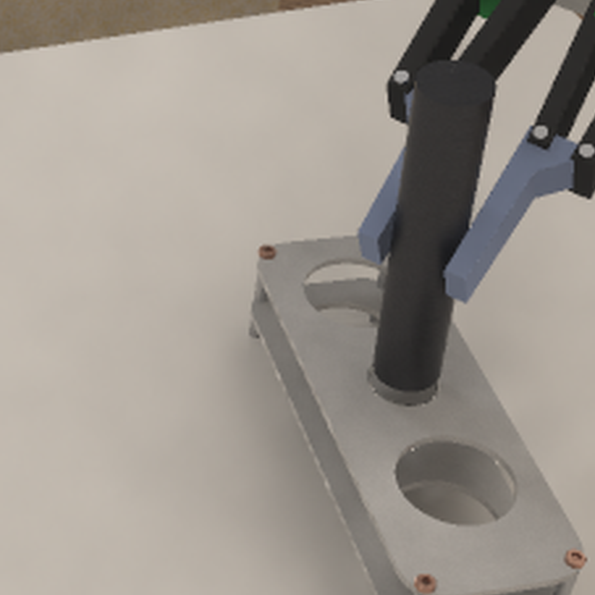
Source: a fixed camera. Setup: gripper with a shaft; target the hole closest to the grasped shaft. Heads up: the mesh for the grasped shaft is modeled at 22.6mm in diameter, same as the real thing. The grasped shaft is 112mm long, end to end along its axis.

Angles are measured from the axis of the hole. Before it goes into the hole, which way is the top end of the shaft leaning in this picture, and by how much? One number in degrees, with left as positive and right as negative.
3°
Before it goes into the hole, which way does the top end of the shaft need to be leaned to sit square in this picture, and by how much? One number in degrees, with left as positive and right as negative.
-3°
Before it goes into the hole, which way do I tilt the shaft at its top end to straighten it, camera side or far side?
Far side
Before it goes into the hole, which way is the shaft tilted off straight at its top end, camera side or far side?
Camera side
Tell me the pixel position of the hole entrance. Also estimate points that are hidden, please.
[404, 379]
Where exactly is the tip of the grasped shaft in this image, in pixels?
[406, 367]
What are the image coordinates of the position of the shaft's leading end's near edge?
[401, 391]
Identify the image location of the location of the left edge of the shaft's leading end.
[373, 360]
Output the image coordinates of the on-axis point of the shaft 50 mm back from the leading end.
[426, 252]
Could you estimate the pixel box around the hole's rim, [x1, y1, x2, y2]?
[370, 357, 437, 403]
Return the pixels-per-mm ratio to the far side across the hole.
2.0
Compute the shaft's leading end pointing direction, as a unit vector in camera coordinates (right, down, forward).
[-0.03, 0.70, 0.71]
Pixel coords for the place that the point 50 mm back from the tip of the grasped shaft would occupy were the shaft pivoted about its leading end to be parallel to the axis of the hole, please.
[435, 247]
